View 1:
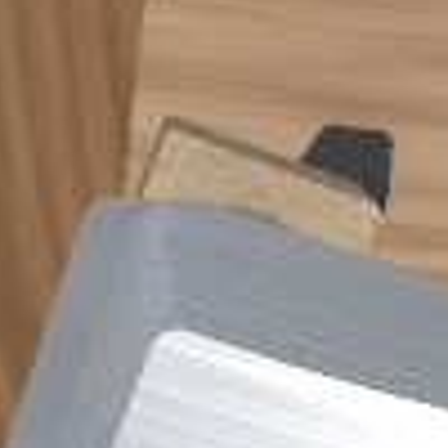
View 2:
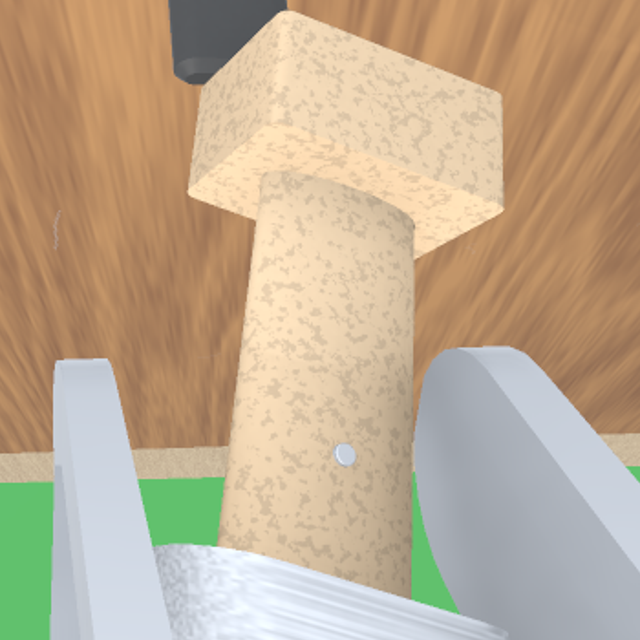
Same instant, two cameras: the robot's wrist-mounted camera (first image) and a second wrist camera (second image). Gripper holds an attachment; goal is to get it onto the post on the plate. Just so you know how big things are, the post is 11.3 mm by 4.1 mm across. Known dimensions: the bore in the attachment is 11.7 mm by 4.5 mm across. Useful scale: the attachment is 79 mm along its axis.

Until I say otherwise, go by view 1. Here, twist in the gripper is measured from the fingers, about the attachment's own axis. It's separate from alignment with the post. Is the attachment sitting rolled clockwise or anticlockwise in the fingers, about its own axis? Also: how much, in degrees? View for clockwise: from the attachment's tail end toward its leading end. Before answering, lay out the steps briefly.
Across its leading end, its midline runs from (142,175) to (341,248)
Square in the fingers, that would run from (136,210) to (347,214)
So it's rolled about 20° clockwise
Answer: 20° clockwise
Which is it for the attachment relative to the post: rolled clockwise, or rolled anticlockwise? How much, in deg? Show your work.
Across its leading end, its midline runs from (142,175) to (341,248)
Matched to the post, that would run from (136,201) to (347,223)
So it's rolled about 15° clockwise
Answer: 15° clockwise
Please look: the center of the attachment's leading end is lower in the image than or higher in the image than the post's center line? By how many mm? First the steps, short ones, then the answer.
Leading end at (242,213), post at (334,197)
Gap along the axis ≈ 2.3 mm
Pushed straight on, it lands at (244,210)
Its miss has a component of 16.1 px toward the bottom of the picture
Scale that way ≈ 9.14 px/mm
Offset = 16.1 / 9.14 = 1.8 mm
Answer: 1.8 mm lower
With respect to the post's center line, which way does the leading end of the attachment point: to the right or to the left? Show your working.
Leading end at (242,213)
50 mm back along its center line: (293,359)
If it were straight, that would be at (152,323)
The difference has a component of 138.9 px to the right
At about 14.94 px/mm, that's 138.9 / 14.94 = 9.3 mm
Its tail end leans asin(9.3 / 50) = 11° that way, so its leading end points to the left
Answer: Left
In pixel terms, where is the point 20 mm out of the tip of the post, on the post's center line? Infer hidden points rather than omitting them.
(322,228)
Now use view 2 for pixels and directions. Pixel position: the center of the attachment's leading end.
(345,91)
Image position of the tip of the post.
(235,80)
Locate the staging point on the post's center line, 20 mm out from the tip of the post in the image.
(255,280)
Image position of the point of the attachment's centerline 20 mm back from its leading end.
(333,290)
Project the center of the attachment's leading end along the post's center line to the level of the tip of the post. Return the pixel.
(342,69)
